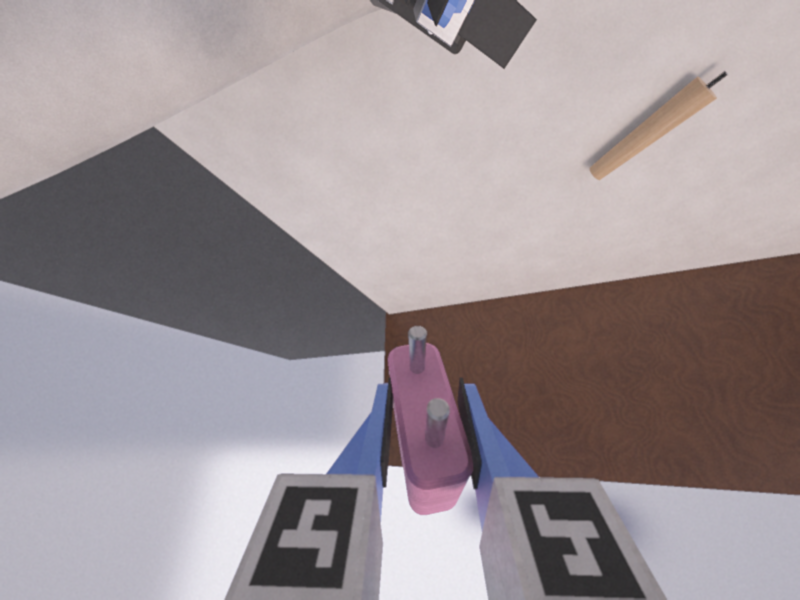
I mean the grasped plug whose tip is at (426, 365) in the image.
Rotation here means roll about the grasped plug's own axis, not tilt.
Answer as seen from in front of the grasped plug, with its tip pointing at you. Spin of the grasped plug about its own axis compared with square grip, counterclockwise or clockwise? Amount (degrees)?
Counterclockwise, 11 degrees
